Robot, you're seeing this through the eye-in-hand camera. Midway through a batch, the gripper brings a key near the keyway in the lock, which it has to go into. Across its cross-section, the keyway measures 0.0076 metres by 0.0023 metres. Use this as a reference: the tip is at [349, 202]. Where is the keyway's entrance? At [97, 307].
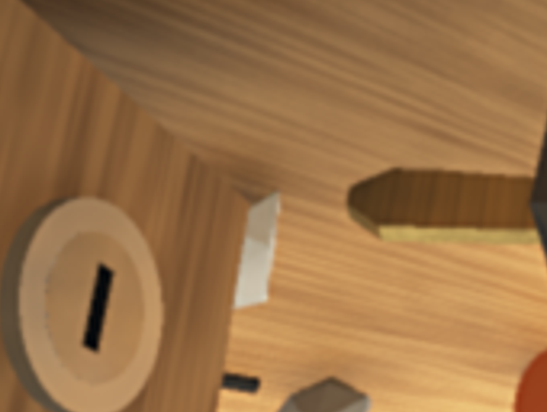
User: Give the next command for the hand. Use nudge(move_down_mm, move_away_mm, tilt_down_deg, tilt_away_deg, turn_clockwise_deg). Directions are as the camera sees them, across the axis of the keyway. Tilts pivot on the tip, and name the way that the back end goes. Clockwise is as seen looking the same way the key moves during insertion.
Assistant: nudge(8.4, 1.4, -3, -8, -19)
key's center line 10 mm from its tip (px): [472, 205]
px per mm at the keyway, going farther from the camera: 7.5
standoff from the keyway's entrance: 2.2 cm
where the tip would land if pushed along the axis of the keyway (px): [80, 209]
